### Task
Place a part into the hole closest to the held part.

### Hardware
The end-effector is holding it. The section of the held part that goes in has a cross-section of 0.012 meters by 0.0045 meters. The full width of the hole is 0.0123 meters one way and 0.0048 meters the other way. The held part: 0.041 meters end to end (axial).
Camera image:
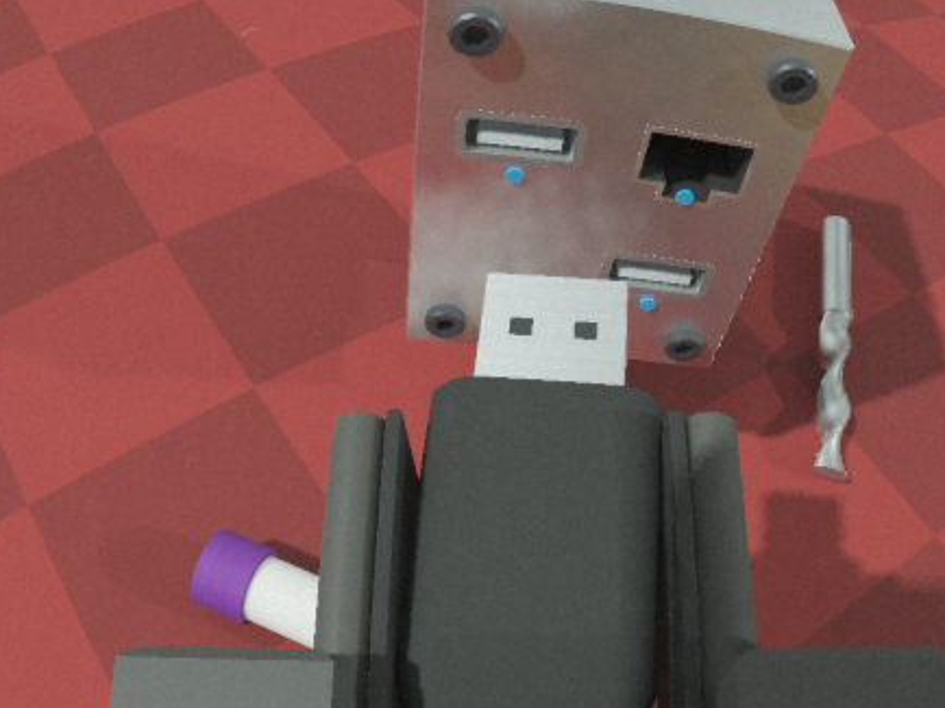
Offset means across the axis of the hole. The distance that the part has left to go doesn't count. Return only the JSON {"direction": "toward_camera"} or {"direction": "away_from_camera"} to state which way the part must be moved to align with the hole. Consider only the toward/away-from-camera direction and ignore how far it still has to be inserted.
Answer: {"direction": "away_from_camera"}

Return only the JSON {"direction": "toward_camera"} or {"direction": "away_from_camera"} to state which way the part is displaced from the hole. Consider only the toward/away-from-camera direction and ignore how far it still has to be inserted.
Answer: {"direction": "toward_camera"}

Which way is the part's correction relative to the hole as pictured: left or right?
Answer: Left

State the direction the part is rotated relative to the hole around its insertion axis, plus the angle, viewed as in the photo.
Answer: counterclockwise, 8°

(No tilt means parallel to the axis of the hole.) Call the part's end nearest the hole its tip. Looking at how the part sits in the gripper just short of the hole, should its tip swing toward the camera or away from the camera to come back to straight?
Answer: Its tip should swing 5° away from the camera.

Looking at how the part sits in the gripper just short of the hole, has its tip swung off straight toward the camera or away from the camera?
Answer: Its tip has swung 5° toward the camera.

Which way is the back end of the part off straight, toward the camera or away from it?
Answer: Away from the camera, by 5°.

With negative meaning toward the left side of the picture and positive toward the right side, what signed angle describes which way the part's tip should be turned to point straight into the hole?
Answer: -4°
